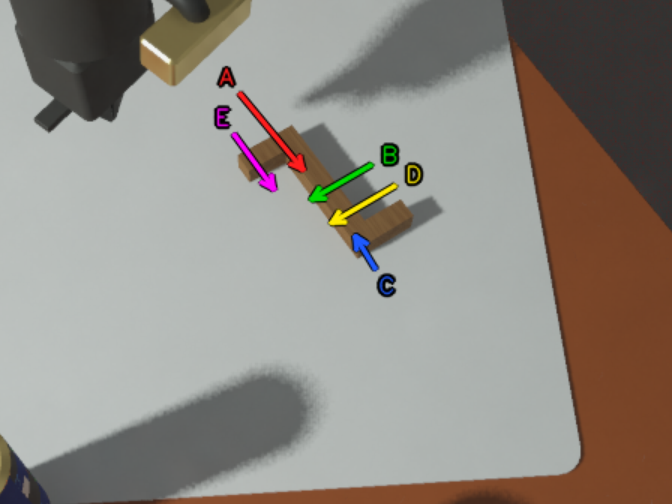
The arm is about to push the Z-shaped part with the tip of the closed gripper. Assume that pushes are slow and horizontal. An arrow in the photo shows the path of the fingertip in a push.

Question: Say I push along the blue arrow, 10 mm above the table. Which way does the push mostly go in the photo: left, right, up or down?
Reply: up

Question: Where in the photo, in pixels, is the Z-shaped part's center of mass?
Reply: (324, 190)

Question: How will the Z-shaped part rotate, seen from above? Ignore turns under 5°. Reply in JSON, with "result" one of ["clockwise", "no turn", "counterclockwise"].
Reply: {"result": "no turn"}
